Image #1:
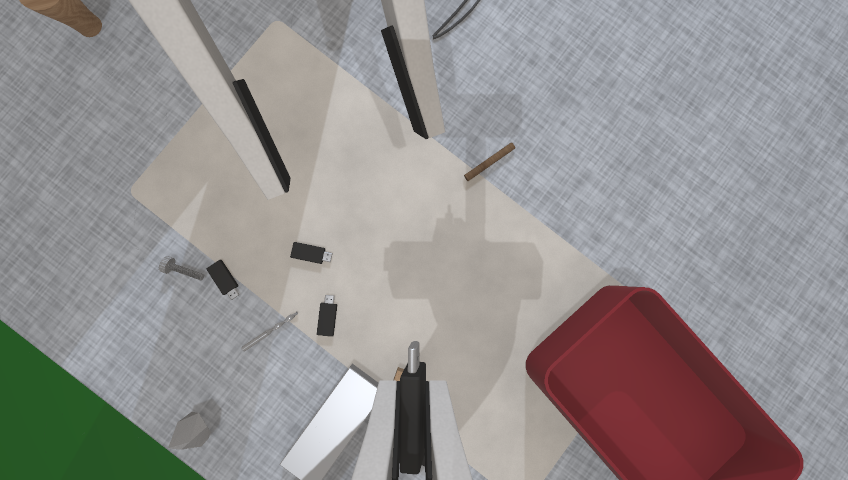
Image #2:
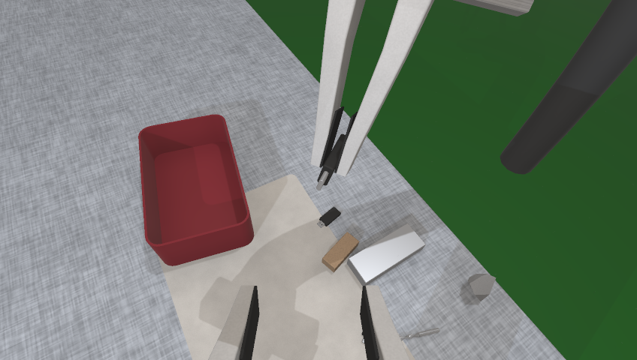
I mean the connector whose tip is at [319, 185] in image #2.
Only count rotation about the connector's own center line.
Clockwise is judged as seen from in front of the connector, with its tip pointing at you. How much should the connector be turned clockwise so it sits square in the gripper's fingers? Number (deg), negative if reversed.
-9
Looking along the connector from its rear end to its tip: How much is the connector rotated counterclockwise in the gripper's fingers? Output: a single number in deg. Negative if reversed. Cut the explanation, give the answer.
9
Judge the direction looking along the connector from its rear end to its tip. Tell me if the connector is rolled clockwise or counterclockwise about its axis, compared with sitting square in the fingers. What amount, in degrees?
9° counterclockwise
